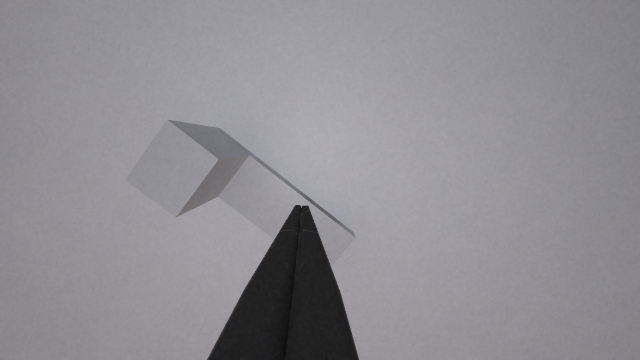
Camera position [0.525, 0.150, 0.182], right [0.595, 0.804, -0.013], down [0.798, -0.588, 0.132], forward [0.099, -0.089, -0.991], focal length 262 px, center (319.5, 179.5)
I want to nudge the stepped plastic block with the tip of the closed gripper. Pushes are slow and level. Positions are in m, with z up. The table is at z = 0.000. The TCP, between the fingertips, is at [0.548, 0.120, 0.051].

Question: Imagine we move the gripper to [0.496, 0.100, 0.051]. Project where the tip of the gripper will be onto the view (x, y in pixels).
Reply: [208, 157]

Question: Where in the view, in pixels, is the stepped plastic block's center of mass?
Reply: [237, 185]

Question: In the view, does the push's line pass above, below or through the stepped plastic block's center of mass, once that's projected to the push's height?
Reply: Above it

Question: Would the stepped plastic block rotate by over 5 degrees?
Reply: Yes.
